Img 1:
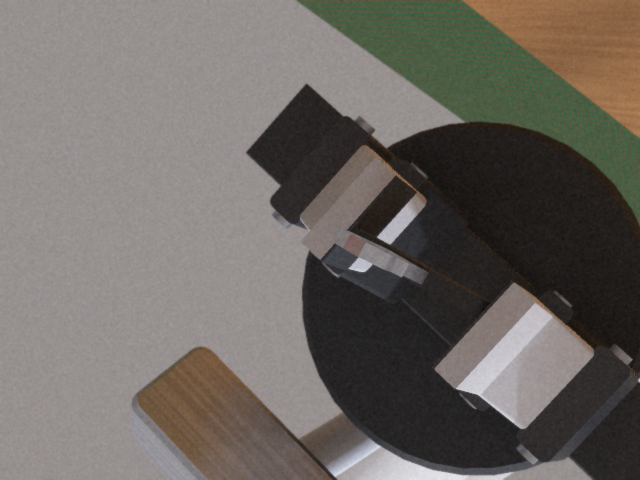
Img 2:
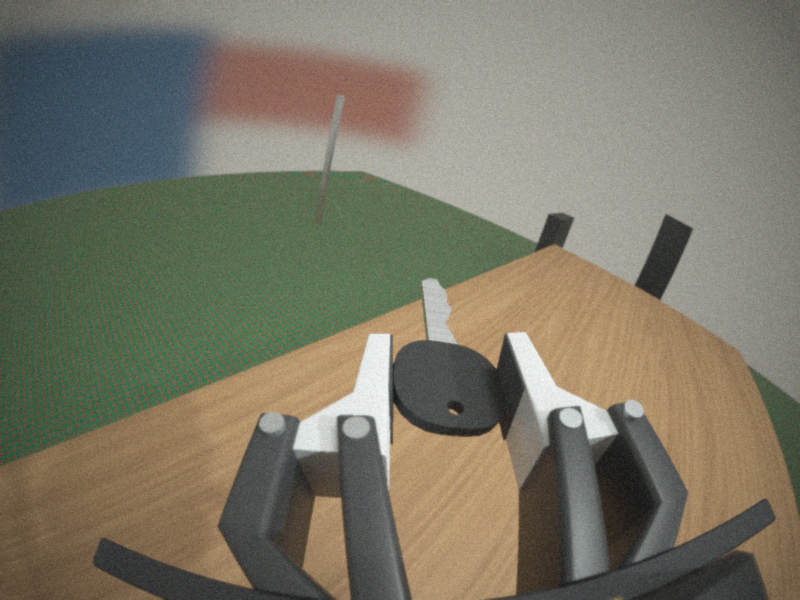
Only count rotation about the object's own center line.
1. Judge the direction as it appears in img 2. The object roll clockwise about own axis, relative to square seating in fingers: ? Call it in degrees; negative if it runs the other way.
13
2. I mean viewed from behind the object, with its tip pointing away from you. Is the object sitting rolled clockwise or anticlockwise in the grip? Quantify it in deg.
13 deg clockwise
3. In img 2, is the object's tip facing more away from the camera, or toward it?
Away
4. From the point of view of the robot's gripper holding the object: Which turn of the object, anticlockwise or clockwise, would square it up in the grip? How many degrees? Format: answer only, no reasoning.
13 deg anticlockwise
